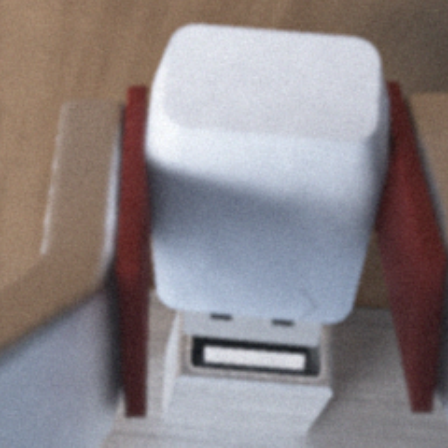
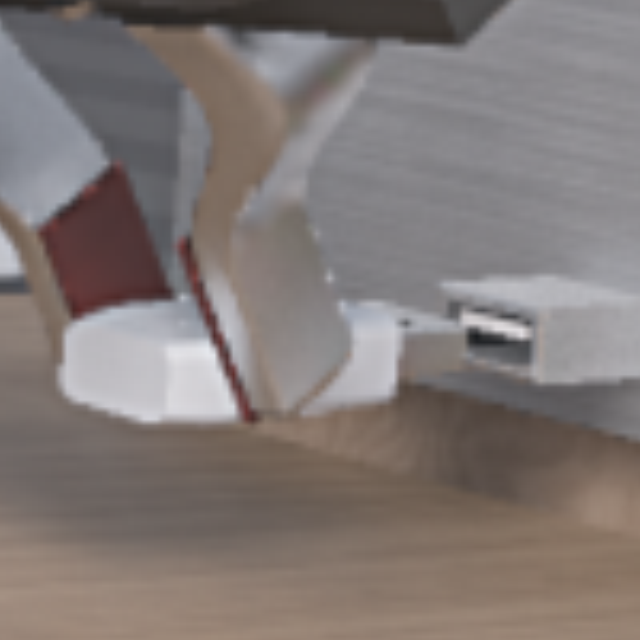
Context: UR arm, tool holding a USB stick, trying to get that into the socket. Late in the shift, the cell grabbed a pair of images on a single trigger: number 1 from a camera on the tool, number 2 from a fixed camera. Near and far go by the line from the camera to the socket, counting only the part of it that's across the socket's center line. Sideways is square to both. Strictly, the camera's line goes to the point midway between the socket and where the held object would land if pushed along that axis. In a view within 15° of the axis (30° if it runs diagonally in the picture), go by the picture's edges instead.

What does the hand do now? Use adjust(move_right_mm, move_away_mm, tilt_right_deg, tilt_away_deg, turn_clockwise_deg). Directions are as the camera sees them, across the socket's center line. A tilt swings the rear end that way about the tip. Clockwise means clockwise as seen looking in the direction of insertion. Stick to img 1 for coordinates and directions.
adjust(1.5, 1.4, 6, 2, -3)

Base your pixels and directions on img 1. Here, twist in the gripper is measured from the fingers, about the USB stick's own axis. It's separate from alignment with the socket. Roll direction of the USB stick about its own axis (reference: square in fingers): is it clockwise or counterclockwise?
Clockwise
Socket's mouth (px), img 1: [256, 346]
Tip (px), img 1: [252, 316]
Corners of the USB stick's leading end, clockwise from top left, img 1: [188, 286], [320, 299], [317, 347], [182, 334]
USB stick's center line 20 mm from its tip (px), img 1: [259, 228]
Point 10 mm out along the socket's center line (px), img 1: [272, 312]
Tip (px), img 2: [421, 334]
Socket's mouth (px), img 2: [486, 333]
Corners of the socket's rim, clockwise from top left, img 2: [444, 297], [533, 319], [529, 370], [441, 348]
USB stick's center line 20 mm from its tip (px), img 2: [283, 351]
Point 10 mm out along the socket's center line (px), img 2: [411, 338]
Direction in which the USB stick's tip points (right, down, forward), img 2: [0.75, -0.06, 0.66]
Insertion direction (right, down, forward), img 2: [0.82, -0.03, 0.57]
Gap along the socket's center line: 10.6 mm
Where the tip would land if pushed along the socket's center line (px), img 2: [500, 329]
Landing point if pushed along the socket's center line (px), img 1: [236, 352]
